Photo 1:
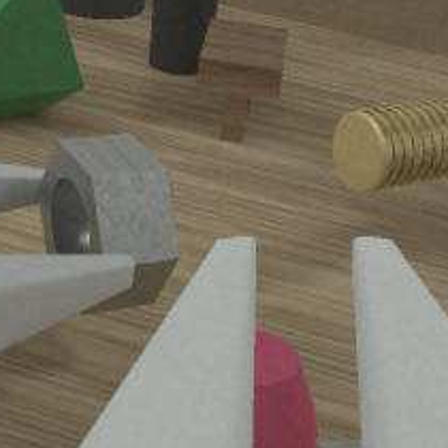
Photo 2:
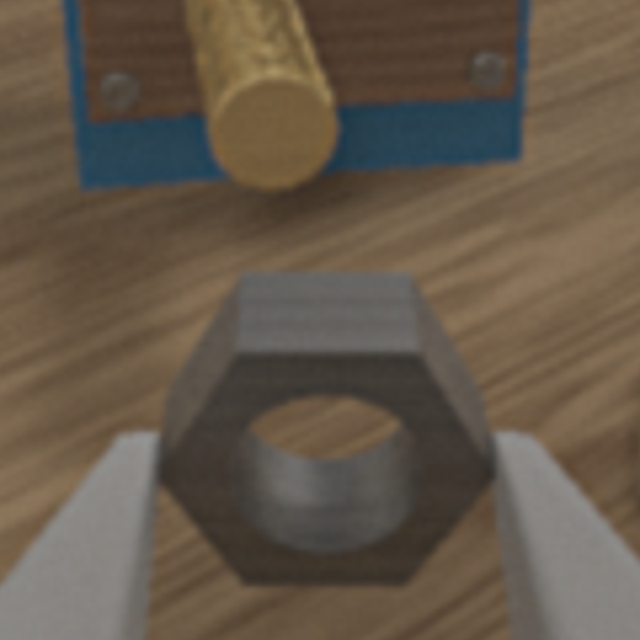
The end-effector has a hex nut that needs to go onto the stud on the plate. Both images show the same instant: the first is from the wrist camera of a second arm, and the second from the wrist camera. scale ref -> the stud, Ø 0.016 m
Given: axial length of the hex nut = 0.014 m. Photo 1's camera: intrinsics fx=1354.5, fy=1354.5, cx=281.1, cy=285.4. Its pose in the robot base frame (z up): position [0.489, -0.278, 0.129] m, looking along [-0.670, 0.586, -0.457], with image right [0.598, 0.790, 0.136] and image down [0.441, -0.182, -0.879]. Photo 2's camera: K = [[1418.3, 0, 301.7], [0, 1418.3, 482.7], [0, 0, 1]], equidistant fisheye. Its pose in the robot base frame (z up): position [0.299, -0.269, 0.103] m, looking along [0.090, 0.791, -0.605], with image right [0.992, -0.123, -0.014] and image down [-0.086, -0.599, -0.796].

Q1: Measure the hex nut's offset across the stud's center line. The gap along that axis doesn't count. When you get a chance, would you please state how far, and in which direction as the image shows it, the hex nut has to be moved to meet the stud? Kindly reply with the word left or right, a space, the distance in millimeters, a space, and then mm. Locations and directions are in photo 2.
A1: right 2 mm

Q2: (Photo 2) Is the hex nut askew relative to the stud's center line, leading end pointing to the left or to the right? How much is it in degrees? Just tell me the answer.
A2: 7.2° right

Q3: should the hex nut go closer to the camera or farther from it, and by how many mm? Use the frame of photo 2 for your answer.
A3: closer to the camera, 6 mm

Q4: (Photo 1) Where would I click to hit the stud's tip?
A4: (356, 152)

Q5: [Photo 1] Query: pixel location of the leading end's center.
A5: (143, 218)

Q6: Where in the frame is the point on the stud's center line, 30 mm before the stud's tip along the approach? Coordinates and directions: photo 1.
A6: (228, 173)

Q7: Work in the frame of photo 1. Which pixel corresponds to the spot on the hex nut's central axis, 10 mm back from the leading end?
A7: (89, 225)

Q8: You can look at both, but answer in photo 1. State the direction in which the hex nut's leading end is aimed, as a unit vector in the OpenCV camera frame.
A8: [0.86, -0.14, 0.49]

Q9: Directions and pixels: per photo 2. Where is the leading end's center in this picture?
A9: (324, 388)

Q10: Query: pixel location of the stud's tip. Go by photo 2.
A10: (274, 132)

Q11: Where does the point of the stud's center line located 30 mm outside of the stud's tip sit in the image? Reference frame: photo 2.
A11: (306, 247)

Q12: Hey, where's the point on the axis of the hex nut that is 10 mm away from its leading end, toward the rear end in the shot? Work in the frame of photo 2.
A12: (326, 452)

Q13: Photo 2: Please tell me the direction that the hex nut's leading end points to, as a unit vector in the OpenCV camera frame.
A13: [0.00, -0.62, 0.79]

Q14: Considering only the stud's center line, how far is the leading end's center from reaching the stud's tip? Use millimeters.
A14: 47 mm

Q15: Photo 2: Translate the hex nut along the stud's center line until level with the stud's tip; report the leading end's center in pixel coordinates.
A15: (272, 179)

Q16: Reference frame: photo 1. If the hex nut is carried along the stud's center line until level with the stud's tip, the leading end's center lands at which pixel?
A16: (350, 181)

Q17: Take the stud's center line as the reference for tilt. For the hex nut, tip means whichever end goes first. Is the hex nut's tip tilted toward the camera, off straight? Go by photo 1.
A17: Yes.

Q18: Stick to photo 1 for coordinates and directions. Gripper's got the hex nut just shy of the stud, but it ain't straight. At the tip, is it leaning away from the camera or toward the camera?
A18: Toward
